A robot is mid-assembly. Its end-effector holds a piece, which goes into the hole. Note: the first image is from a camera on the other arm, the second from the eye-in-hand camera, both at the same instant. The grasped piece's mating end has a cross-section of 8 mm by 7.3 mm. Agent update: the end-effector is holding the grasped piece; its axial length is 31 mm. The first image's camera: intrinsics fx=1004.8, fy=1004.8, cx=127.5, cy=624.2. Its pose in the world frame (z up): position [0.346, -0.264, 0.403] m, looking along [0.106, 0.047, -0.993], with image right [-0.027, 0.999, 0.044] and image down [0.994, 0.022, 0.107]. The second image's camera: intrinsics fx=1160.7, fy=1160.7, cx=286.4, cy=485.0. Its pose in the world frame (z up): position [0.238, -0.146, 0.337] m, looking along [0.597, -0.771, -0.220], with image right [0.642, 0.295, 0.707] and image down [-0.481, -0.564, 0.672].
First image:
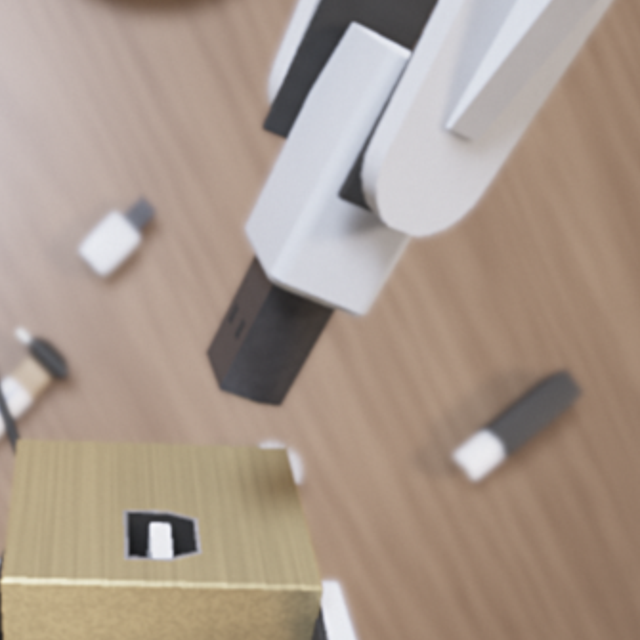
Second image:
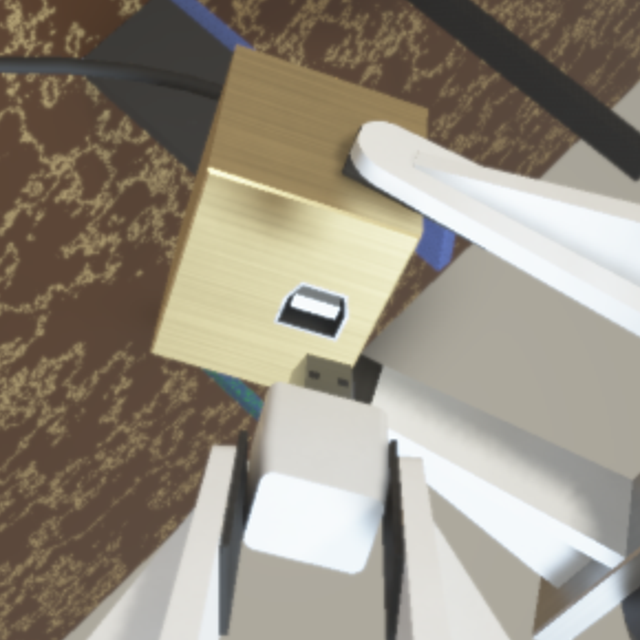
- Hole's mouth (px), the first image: (161, 535)
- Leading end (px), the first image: (242, 384)
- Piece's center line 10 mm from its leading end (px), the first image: (290, 293)
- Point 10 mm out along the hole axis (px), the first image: (168, 460)
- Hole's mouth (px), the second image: (314, 310)
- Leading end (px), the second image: (321, 384)
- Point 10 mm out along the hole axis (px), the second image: (308, 363)
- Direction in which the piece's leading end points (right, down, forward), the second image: [0.05, -0.52, 0.85]
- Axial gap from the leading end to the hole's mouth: 19.6 mm
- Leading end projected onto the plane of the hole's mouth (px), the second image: (333, 277)
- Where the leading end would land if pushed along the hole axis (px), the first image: (221, 538)

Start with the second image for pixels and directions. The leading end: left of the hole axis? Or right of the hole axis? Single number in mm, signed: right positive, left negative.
2.0

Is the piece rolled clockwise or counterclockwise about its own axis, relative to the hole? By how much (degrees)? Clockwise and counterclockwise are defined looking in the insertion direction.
4° counterclockwise

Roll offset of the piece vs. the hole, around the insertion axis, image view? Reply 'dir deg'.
ccw 4

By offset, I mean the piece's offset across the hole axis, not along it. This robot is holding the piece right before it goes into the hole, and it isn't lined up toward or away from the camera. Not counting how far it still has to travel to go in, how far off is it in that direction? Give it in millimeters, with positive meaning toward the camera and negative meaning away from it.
+6.5 mm

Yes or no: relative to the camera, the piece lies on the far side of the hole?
No

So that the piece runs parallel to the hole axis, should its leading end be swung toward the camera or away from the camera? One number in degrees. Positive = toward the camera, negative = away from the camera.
21

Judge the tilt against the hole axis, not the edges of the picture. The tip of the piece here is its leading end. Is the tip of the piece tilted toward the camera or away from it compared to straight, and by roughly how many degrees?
Away from the camera, 21°

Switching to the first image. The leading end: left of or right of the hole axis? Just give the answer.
Right

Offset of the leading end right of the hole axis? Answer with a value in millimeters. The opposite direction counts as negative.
6.8
